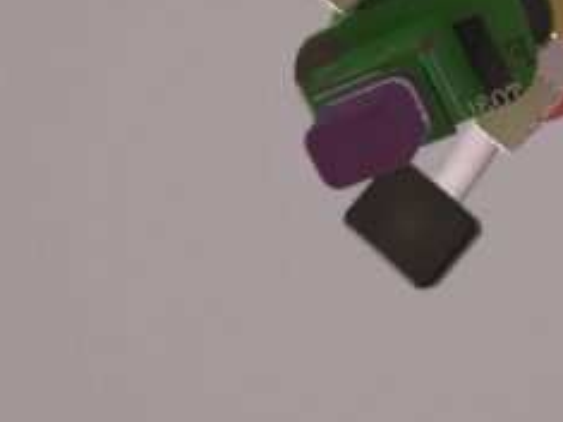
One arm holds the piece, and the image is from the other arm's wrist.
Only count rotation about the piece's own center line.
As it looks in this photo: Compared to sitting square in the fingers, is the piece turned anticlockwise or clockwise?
Clockwise
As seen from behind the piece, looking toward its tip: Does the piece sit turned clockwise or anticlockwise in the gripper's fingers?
Anticlockwise
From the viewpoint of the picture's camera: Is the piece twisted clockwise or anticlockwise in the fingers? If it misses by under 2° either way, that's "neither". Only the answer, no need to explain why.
Clockwise
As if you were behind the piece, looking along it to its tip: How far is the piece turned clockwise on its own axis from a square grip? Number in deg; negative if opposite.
-30
